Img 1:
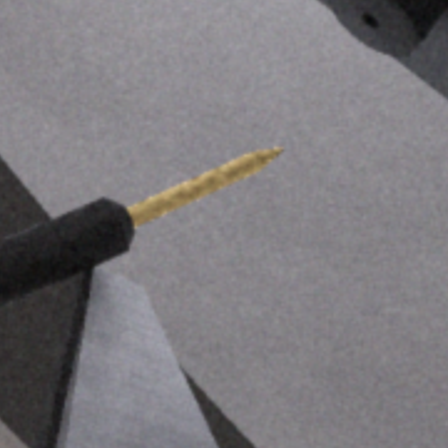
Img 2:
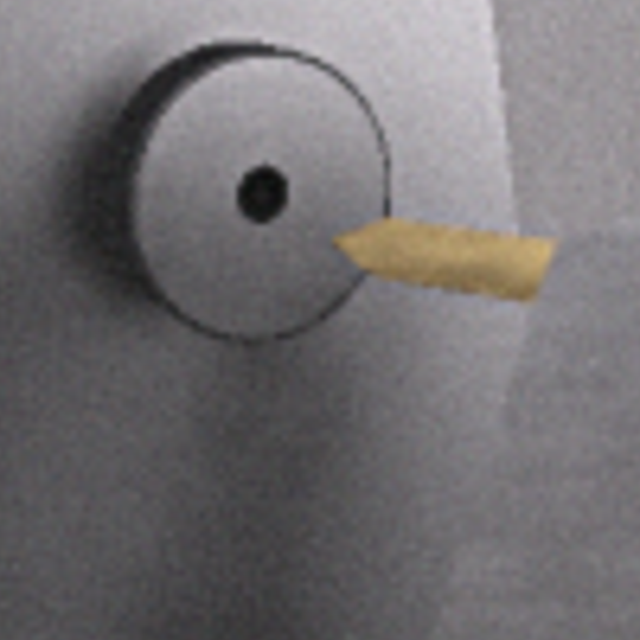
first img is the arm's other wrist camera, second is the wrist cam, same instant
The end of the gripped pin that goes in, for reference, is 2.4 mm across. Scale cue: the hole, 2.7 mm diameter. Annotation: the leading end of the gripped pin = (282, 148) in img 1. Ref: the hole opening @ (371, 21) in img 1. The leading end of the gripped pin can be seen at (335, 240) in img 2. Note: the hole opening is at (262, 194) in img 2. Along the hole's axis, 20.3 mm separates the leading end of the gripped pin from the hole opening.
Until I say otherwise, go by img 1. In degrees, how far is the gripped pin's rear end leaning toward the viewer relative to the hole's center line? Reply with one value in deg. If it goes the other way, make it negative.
5
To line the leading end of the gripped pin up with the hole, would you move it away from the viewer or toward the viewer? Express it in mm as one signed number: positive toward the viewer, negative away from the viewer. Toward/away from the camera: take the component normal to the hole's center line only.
0.0
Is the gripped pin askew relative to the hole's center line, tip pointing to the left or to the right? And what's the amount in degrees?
Right, 25°
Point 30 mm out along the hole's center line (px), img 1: (227, 207)
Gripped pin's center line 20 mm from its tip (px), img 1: (129, 218)
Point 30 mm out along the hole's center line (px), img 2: (410, 262)
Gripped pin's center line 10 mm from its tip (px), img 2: (489, 264)
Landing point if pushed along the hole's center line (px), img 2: (245, 197)
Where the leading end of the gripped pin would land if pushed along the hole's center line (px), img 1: (376, 25)
